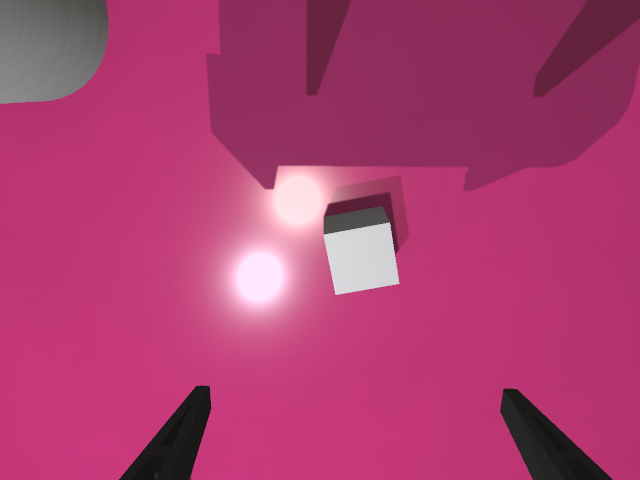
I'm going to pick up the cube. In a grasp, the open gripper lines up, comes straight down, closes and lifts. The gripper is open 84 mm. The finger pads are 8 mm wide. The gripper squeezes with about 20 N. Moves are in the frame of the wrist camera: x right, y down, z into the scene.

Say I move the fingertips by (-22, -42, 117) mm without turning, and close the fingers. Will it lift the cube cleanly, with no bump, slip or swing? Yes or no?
No
